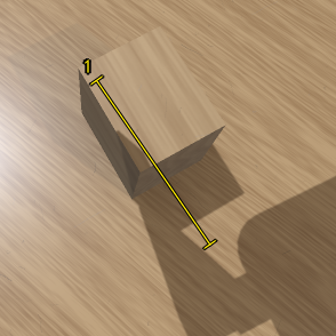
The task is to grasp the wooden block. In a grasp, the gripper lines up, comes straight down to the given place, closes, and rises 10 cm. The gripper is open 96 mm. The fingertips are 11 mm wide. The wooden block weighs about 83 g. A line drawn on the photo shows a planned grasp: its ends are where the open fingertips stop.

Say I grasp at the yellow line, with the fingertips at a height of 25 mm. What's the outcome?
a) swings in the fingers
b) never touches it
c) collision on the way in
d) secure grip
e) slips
d
